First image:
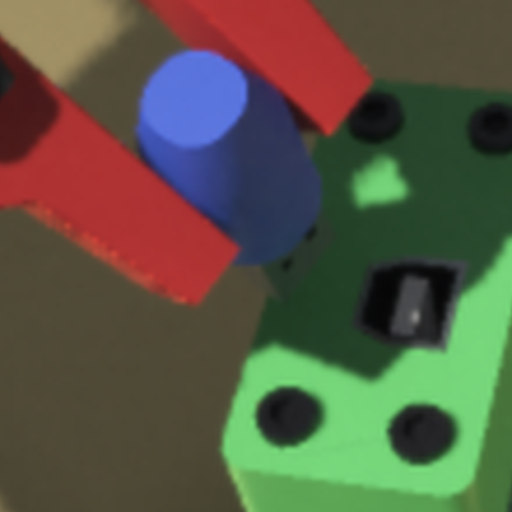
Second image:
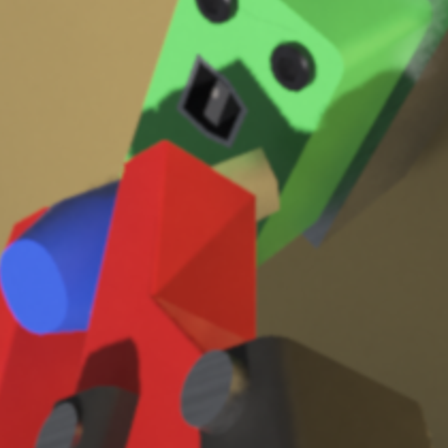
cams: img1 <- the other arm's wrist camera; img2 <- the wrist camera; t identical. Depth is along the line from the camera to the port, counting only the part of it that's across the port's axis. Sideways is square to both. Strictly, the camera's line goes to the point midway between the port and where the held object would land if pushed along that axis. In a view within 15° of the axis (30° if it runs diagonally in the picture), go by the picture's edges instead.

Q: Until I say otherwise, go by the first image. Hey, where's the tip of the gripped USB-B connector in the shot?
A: (280, 251)
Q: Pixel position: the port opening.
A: (408, 301)
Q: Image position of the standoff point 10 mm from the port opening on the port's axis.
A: (394, 238)
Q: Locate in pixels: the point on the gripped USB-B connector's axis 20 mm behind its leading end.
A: (231, 163)
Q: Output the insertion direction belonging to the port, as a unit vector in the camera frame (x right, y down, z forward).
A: [0.04, 0.53, 0.84]
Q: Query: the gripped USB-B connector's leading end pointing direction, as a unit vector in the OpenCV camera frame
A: [0.05, 0.31, 0.95]
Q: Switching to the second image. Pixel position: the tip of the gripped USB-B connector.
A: (250, 187)
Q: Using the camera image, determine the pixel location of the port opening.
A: (212, 105)
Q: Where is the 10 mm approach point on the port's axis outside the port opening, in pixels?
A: (153, 136)
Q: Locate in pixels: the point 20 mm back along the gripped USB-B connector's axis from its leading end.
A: (133, 241)
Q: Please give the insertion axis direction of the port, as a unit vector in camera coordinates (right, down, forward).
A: [0.59, -0.34, 0.73]
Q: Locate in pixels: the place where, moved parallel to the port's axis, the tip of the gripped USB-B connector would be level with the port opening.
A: (277, 169)
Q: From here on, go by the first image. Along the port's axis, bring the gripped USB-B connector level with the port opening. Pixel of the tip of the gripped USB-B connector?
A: (289, 281)
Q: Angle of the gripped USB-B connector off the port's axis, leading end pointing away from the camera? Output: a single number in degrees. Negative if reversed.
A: 13.3
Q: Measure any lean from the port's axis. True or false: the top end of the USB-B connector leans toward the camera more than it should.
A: True
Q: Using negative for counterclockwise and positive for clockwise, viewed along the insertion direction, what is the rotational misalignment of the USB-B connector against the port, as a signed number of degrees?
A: +26.2°
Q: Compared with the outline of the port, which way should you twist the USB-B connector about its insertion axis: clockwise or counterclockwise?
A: Twist it counterclockwise.
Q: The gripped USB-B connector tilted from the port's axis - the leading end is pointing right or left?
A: right
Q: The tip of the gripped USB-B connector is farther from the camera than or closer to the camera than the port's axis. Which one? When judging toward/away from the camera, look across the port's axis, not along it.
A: farther
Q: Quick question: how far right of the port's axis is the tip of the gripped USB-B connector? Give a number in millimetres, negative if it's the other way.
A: -10.3
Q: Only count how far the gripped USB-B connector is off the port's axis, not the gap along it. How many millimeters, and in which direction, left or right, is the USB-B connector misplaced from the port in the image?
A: 10.3 mm, left
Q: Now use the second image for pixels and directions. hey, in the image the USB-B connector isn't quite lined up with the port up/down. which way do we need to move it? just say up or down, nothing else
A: up
